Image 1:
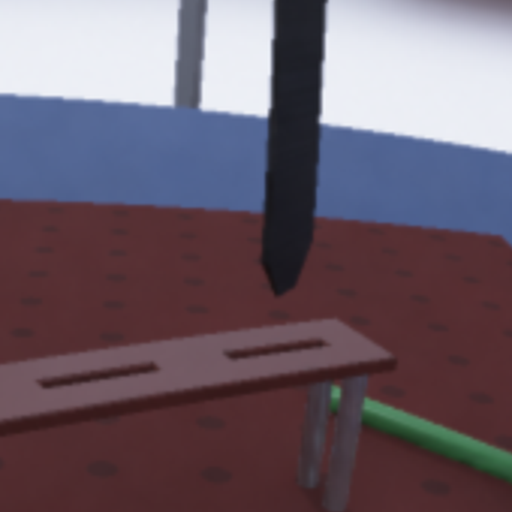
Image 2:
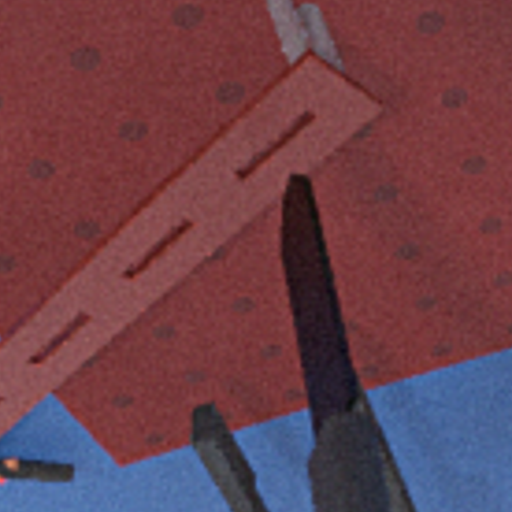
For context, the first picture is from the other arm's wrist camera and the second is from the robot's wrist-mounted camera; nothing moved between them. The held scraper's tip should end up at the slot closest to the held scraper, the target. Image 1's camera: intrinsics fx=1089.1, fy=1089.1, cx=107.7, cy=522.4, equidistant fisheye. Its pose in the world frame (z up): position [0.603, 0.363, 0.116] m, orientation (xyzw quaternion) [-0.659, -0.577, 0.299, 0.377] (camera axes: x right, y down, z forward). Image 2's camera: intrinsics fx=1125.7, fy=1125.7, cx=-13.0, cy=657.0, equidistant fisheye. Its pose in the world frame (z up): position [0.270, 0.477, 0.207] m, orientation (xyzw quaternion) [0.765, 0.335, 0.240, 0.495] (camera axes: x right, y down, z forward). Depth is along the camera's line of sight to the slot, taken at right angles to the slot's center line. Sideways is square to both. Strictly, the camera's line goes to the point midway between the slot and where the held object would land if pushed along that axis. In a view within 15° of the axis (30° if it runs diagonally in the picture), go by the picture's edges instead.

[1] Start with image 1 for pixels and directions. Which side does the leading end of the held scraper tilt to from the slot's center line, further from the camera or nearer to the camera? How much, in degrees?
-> nearer, 2°
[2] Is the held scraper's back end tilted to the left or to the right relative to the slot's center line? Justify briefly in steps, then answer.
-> Leading end at [285, 291]
50 mm back along its center line: [300, 22]
If it were straight, that would be at [312, 24]
The difference has a component of 12.1 px to the left
At about 5.81 px/mm, that's 12.1 / 5.81 = 2.1 mm
Its back end leans asin(2.1 / 50) = 2° that way, so its leading end points to the right
So: left
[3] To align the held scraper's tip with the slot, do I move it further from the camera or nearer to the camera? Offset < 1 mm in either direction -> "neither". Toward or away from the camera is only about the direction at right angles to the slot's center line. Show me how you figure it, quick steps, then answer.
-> Image 1: leading end at [285, 291], slot at [277, 348]
Image 2: leading end at [288, 187], slot at [275, 147]
Let g be the gap along the axis, d the offset away from image 1's camera, and s the offset to the right in image 1
s ≈ 0.2 mm
In image 1 it looks 10.8 mm out along the axis: 0.92 g + 0.38 d = 10.8
In image 2 it looks 8.1 mm out along the axis: 0.68 g - 0.73 d + 0.02 s = 8.1
Solving: g = 11.8 mm, d = -0.1 mm
So: neither
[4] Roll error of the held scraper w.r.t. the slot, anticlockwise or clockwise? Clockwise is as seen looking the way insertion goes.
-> anticlockwise
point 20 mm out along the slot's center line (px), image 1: [289, 249]
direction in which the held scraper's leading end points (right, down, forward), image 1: [-0.01, 0.86, 0.50]
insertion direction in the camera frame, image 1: [-0.04, 0.84, 0.54]
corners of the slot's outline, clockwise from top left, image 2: [234, 175], [307, 111], [317, 118], [244, 181]
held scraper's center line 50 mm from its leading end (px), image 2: [329, 388]
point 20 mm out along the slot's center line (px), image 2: [295, 216]
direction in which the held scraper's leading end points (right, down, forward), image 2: [0.02, -0.91, 0.41]
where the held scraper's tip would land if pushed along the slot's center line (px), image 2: [276, 147]
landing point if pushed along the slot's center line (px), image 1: [278, 349]
